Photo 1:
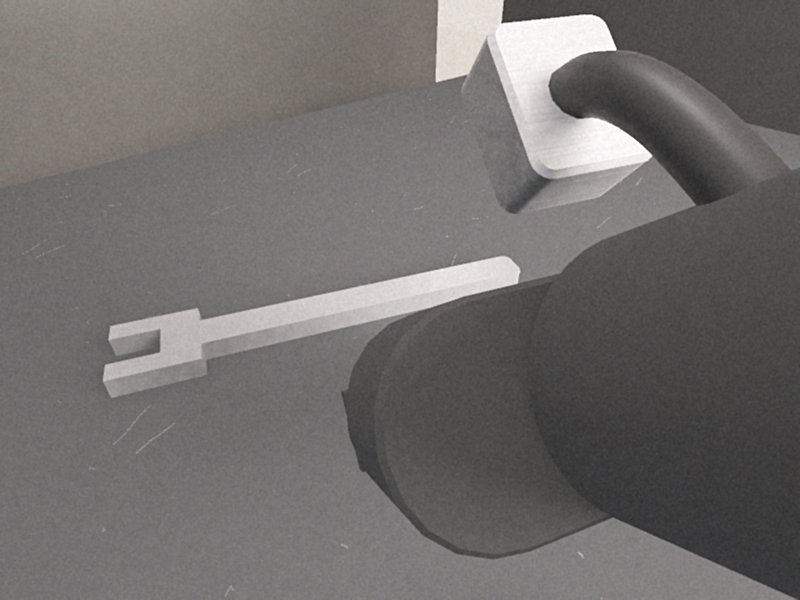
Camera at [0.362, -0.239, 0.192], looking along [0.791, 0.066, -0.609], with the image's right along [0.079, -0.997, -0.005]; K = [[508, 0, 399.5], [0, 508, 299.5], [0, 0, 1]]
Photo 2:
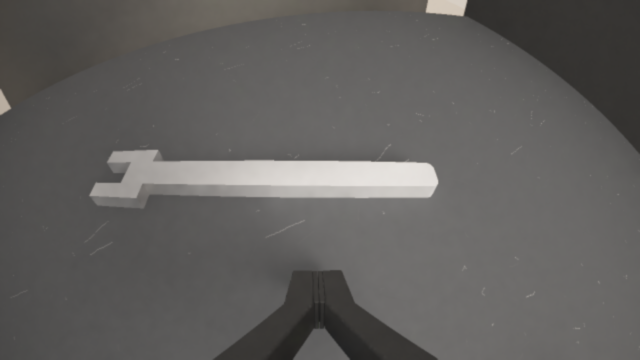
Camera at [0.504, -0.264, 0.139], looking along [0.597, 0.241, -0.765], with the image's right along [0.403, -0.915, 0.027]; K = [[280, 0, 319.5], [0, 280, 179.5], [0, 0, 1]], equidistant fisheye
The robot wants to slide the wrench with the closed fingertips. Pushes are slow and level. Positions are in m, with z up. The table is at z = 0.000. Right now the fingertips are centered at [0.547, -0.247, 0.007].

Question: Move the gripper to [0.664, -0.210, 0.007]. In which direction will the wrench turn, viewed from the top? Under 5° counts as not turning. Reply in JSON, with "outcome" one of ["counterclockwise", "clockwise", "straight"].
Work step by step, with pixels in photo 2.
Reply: The push goes from [317, 282] to [335, 123].
In photo 2, it goes mostly up.
The center of mass is at [233, 178].
The push's line passes right of the center of mass.
Pushing up, right of the center of mass, turns it counterclockwise.
Answer: {"outcome": "counterclockwise"}

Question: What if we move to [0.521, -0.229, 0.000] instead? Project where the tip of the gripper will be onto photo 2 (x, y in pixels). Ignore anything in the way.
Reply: [260, 315]
